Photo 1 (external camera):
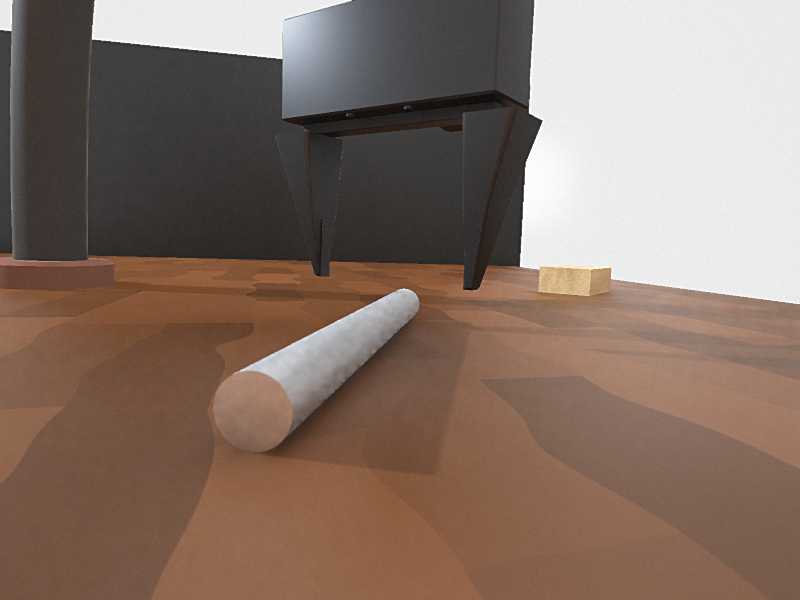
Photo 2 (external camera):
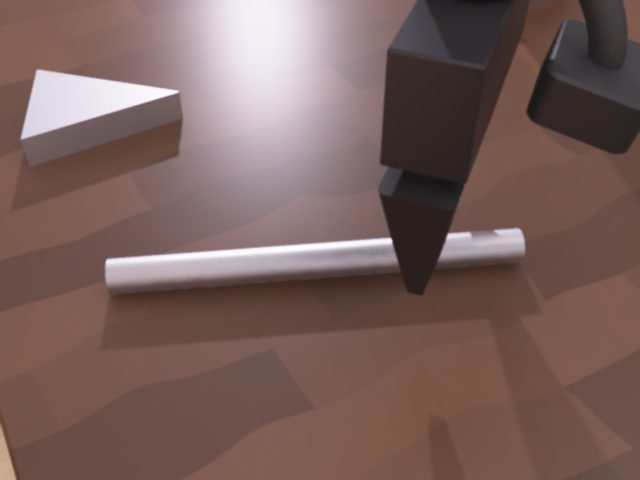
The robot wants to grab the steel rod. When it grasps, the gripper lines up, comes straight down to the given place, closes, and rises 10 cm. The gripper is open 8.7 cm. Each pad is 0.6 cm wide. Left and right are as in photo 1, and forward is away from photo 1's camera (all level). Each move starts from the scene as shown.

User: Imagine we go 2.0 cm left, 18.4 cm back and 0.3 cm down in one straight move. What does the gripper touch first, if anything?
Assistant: Nothing

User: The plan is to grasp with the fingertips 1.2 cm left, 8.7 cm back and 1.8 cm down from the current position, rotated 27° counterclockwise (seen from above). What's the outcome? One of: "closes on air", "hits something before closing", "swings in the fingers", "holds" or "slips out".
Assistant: holds

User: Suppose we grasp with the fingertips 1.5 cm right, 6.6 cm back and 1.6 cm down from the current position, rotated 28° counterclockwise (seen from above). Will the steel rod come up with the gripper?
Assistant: Yes.

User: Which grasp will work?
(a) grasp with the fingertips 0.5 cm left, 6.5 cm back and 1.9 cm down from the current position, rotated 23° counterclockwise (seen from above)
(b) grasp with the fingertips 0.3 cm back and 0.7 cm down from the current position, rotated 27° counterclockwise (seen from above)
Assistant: (a)
